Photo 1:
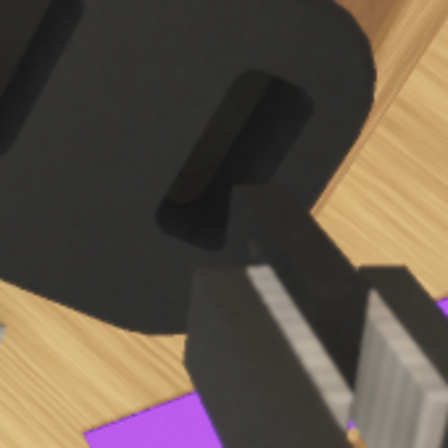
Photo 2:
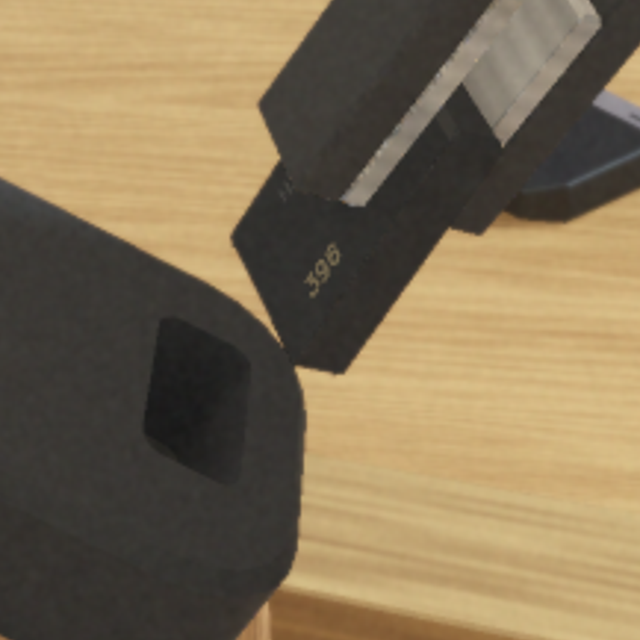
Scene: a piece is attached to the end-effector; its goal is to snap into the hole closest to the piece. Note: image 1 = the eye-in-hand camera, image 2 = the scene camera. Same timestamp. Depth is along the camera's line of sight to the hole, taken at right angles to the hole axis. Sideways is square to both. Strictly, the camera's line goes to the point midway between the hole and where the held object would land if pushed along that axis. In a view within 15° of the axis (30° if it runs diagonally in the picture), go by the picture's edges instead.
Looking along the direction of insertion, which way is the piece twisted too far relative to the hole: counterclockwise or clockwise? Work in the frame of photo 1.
counterclockwise
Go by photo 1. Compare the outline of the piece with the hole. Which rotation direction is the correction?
Clockwise
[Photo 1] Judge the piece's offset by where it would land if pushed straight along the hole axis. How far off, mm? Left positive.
2.0 mm
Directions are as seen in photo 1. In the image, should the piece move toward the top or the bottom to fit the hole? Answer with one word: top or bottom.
top
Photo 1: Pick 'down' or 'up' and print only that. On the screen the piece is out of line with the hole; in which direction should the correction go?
up
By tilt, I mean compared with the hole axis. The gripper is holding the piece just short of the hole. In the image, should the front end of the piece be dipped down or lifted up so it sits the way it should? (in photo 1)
up
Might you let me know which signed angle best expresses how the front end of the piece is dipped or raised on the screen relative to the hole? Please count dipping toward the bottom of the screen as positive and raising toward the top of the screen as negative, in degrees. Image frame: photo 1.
+2°
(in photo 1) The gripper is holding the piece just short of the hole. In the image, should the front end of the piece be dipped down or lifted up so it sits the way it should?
up
